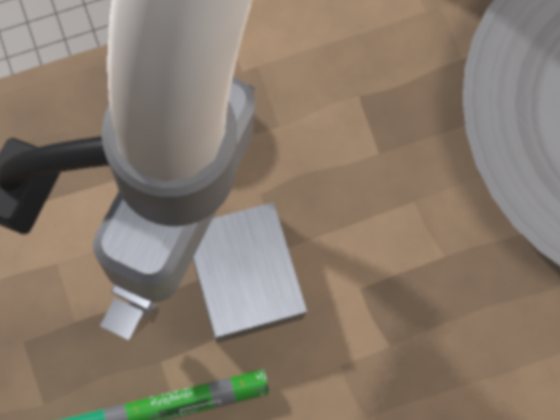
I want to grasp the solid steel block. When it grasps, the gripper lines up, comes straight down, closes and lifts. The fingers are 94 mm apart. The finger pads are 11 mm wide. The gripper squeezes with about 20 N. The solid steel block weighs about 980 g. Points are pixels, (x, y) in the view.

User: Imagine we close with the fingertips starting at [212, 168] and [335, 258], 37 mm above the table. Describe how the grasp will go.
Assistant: The fingers miss it, and close on air.
